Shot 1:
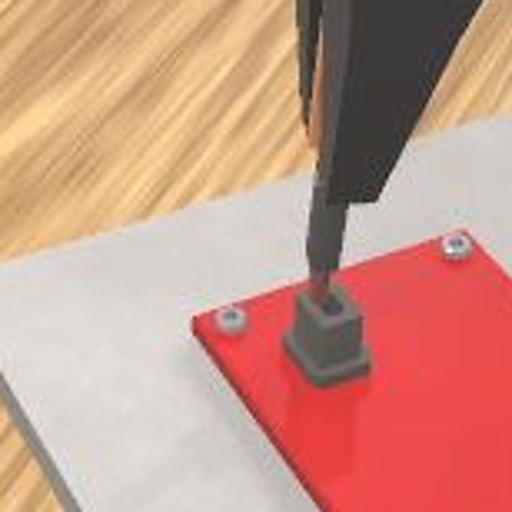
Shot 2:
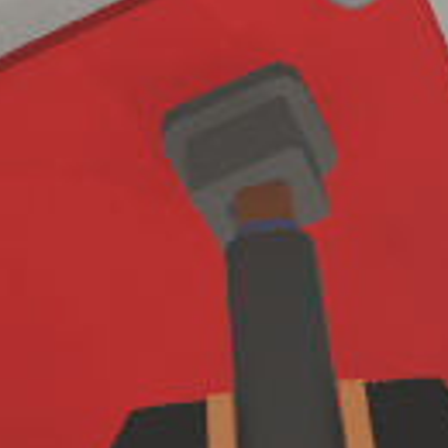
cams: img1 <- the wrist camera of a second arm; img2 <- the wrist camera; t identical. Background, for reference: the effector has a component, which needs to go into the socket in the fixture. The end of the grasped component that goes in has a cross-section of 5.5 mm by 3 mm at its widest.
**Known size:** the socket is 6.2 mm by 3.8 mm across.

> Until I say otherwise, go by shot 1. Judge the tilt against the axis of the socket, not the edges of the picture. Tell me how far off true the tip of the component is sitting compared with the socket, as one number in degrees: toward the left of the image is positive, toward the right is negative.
4°

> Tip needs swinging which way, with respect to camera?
Toward the camera.

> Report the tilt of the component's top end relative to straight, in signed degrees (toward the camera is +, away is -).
+3°

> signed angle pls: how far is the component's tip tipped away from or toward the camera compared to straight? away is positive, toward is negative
+3°

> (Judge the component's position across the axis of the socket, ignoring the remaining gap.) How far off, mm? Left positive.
2.1 mm

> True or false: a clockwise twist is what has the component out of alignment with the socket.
True
